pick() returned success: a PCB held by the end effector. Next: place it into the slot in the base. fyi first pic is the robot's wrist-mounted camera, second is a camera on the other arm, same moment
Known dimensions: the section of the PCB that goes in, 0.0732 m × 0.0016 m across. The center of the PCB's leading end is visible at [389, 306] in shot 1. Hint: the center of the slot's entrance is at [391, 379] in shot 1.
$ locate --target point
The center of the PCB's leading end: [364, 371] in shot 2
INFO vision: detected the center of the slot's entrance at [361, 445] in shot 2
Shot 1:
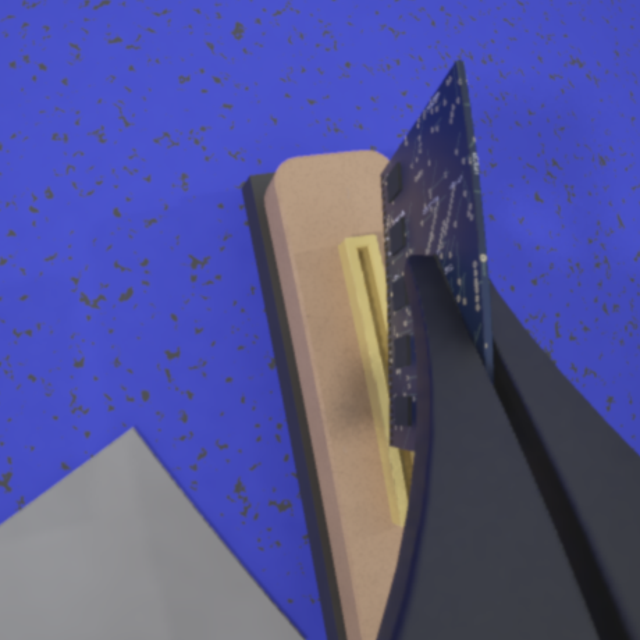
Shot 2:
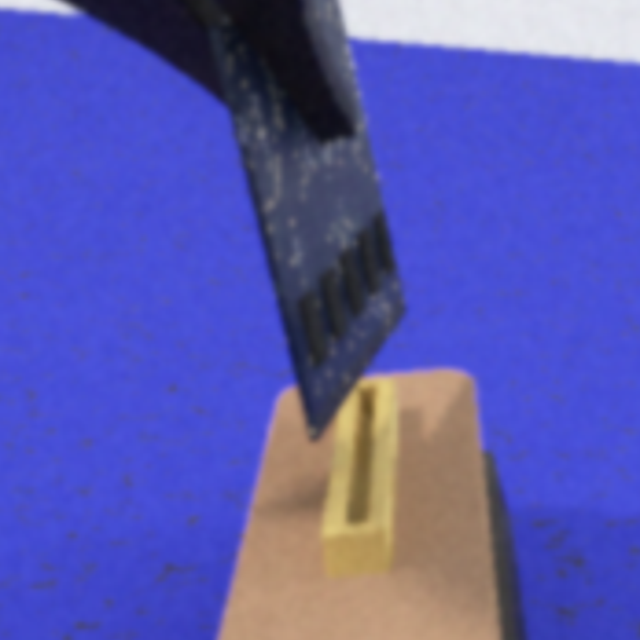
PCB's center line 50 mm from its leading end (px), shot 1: [456, 265]
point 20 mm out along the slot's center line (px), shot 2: [348, 327]
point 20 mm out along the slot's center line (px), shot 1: [421, 373]
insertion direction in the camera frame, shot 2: [0.09, 0.92, 0.39]

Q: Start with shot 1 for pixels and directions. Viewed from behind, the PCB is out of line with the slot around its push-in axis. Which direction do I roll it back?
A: Counterclockwise

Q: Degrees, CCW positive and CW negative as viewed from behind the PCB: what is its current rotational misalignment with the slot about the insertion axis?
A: -11°
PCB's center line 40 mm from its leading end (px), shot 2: [310, 139]

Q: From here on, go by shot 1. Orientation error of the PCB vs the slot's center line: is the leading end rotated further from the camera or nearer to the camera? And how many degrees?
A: further, 6°

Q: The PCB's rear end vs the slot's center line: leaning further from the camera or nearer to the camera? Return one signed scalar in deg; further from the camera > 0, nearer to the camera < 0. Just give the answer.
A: -6
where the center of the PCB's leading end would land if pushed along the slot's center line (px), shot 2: [368, 412]
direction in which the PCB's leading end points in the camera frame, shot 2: [0.20, 0.90, 0.38]
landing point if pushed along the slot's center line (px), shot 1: [379, 310]
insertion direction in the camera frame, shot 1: [-0.13, 0.20, 0.97]

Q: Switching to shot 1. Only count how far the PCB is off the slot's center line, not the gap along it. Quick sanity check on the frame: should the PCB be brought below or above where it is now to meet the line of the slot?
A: Below

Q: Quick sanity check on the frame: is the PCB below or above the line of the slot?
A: Above
